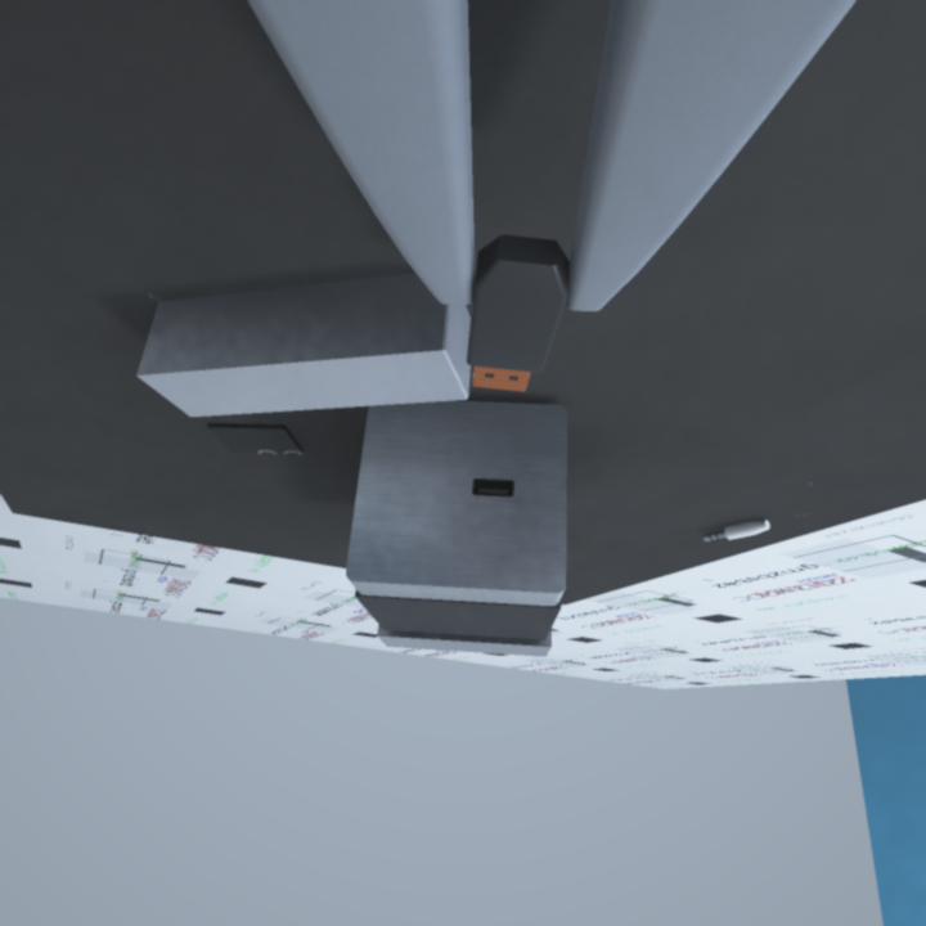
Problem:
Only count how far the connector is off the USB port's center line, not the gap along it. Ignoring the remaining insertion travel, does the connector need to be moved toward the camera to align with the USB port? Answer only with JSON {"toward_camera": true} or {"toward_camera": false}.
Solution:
{"toward_camera": false}

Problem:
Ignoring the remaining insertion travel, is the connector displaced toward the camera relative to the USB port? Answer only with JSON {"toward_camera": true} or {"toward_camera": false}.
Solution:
{"toward_camera": true}

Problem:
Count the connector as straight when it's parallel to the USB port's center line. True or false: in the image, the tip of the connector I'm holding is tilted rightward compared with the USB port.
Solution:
False

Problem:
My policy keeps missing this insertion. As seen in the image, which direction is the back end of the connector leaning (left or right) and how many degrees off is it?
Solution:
Right, 5 degrees

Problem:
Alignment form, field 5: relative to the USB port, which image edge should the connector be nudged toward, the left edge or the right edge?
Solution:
Left edge

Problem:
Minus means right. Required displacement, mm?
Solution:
1.1 mm

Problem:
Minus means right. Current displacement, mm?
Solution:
-1.1 mm
